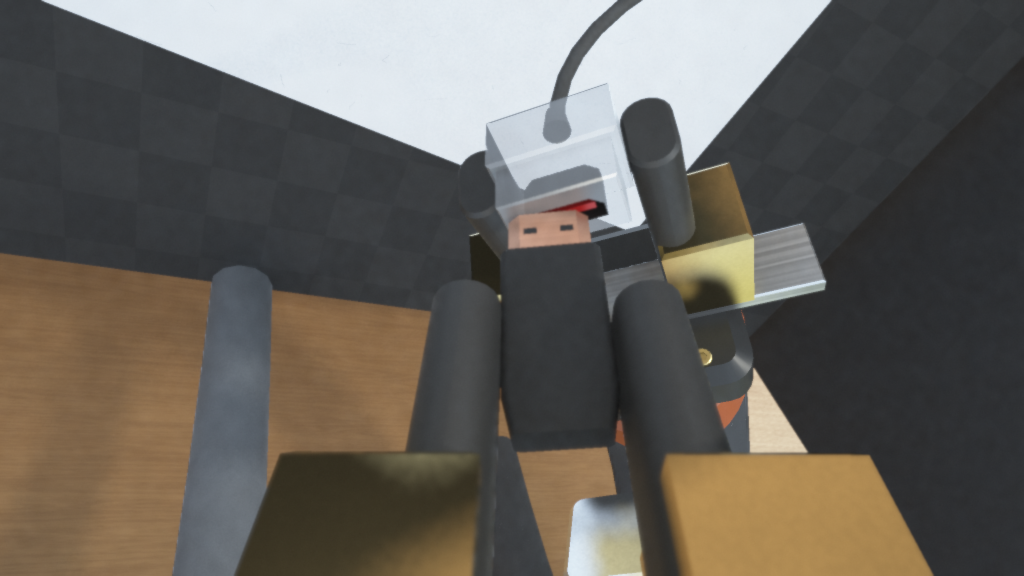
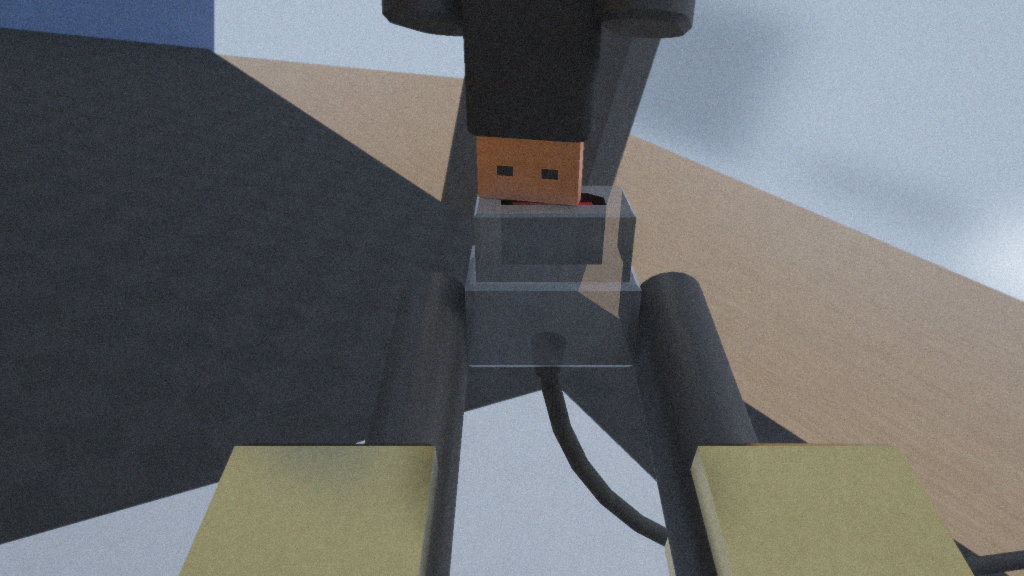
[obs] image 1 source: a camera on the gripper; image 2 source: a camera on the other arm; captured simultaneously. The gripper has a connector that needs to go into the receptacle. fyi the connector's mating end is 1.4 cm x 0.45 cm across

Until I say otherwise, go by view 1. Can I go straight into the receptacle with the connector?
Not yet. Roll the connector 14.6° counterclockwise, as seen from its tail end. Shift the connector 3.1 mm right and 0.6 mm closer to the camera. Then slide it straight in.
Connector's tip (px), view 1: (547, 220)
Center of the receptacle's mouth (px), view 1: (565, 216)
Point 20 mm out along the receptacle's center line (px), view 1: (573, 307)
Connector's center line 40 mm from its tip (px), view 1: (562, 431)
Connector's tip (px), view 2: (530, 197)
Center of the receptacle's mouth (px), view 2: (552, 198)
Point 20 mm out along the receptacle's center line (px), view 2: (557, 45)
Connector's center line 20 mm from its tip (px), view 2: (532, 43)
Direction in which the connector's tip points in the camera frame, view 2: [0.00, 0.87, 0.49]
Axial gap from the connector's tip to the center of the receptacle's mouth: 0.1 mm
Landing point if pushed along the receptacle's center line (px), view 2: (530, 198)
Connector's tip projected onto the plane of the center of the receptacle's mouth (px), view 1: (547, 220)
